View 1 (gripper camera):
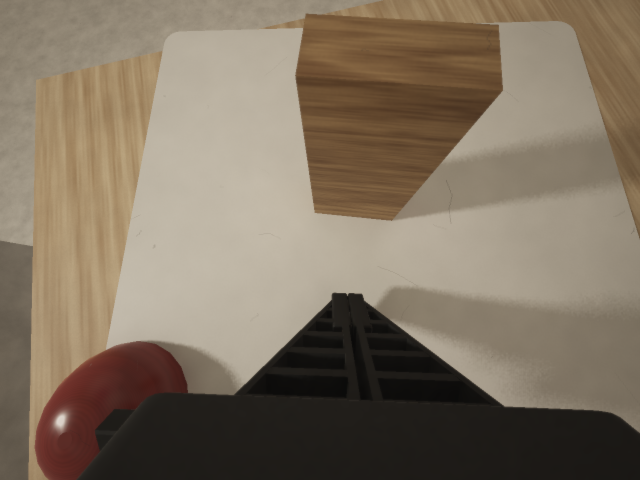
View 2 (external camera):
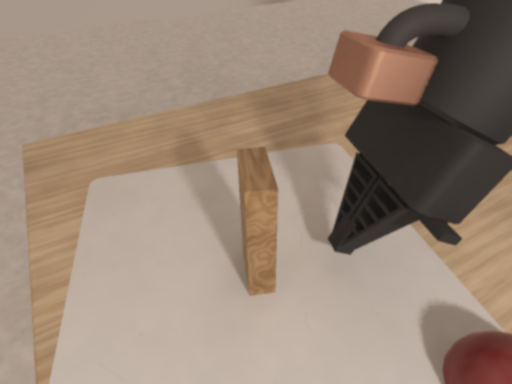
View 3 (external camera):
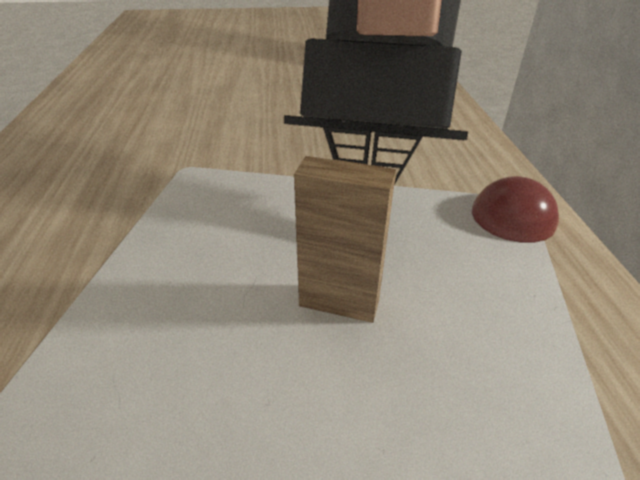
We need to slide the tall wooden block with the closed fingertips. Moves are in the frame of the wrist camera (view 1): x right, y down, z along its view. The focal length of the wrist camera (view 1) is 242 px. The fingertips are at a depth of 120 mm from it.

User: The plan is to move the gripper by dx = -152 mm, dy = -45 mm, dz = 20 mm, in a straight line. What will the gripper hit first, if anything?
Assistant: Nothing
